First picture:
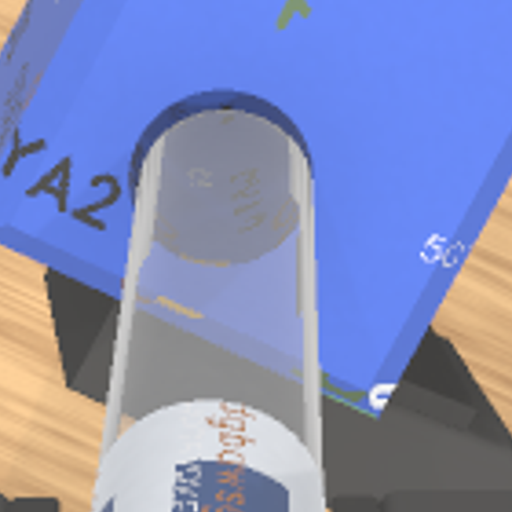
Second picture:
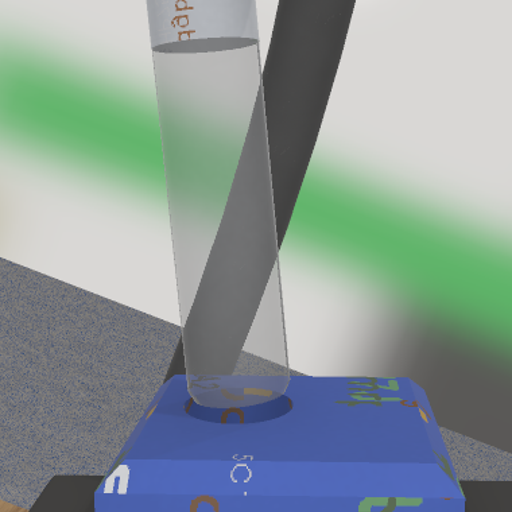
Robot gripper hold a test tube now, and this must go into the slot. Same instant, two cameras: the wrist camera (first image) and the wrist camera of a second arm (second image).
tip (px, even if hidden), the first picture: (226, 184)
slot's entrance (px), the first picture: (221, 178)
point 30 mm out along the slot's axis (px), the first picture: (249, 399)
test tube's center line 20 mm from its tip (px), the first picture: (217, 347)
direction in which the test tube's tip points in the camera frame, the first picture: [0.01, -0.26, 0.97]
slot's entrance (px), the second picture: (238, 404)
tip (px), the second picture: (240, 393)
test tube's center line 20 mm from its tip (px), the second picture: (220, 195)
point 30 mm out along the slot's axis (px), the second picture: (237, 103)
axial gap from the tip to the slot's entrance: 1.2 mm
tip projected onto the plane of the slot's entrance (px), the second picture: (240, 405)
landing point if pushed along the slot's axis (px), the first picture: (225, 177)
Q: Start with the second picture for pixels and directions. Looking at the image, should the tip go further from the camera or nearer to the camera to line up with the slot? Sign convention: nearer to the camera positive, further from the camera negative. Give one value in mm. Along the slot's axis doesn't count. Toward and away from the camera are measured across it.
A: -0.2
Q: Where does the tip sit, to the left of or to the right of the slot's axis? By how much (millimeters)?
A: 0.2 mm right
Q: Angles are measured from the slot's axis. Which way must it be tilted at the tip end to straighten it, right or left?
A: left
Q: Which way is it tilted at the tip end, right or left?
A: right
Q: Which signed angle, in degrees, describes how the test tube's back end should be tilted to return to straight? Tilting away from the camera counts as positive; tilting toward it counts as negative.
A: -2.2°
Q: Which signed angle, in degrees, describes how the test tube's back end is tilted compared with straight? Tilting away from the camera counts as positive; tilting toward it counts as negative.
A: +2.2°
